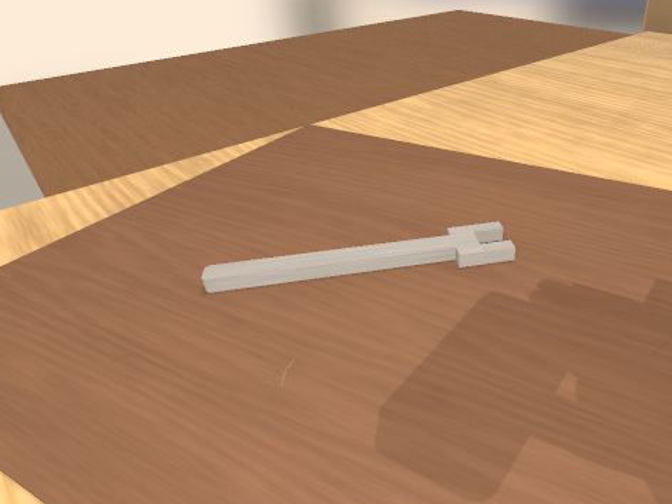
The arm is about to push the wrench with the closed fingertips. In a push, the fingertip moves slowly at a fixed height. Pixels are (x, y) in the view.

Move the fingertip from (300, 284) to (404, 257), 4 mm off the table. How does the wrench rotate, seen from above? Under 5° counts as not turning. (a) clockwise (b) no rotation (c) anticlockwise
b
